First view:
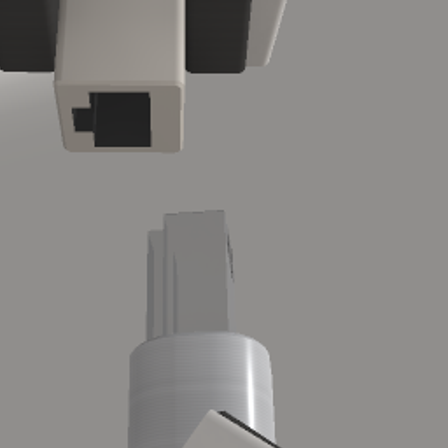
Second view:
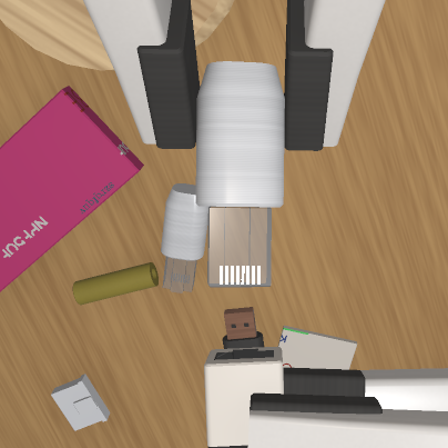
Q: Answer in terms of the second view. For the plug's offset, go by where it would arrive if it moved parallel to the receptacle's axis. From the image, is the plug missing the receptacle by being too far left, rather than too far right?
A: Yes
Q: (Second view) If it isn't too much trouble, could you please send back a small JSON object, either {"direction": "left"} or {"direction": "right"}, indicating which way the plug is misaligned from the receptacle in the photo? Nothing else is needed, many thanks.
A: {"direction": "left"}
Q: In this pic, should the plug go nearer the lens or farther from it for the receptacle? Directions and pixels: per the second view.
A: Farther
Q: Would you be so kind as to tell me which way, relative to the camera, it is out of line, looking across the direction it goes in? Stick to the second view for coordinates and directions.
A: Toward the camera
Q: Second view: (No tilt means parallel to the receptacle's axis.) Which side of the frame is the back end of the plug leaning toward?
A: Right
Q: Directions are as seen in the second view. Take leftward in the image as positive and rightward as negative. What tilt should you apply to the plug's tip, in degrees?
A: -3°
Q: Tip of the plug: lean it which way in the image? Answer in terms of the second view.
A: Right
